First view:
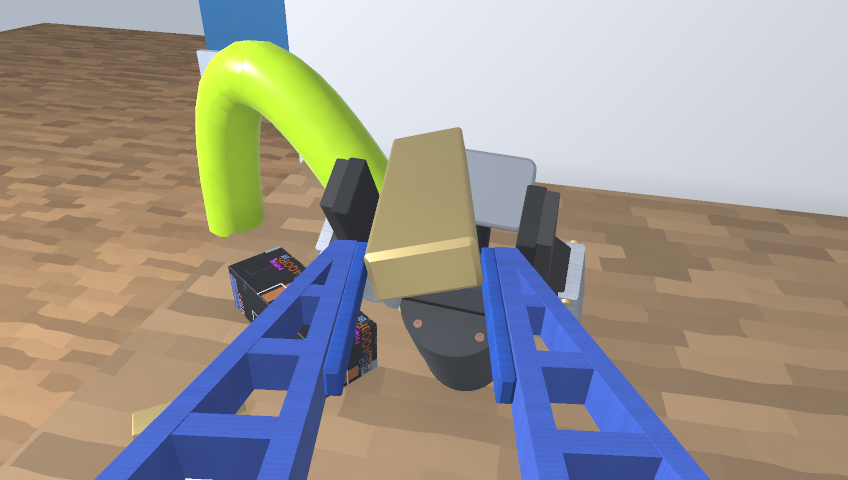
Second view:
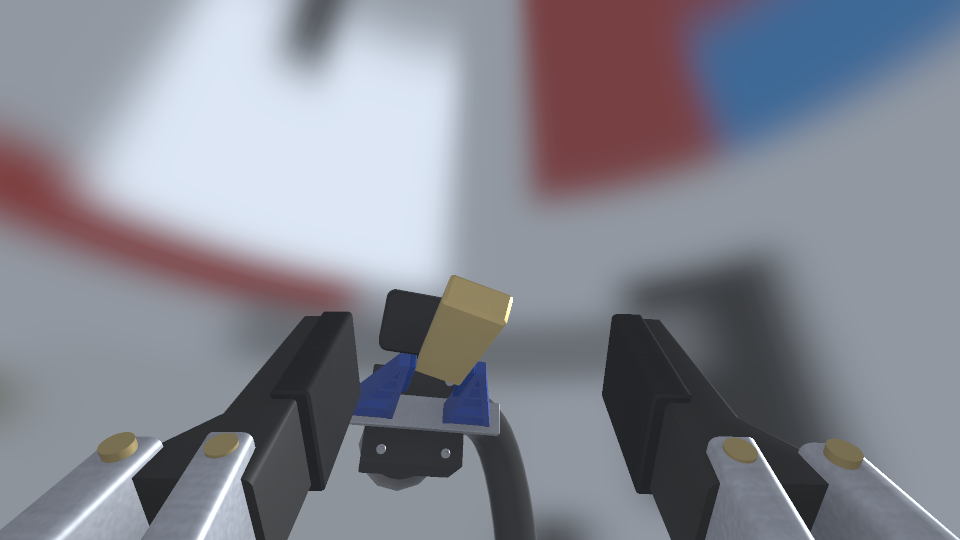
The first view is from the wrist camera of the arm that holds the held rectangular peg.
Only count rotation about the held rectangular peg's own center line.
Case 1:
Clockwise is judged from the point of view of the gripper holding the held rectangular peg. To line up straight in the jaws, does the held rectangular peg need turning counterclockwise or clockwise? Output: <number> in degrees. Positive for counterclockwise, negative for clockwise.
-14
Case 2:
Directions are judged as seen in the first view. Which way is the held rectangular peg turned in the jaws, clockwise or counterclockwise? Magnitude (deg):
Counterclockwise, 14 degrees
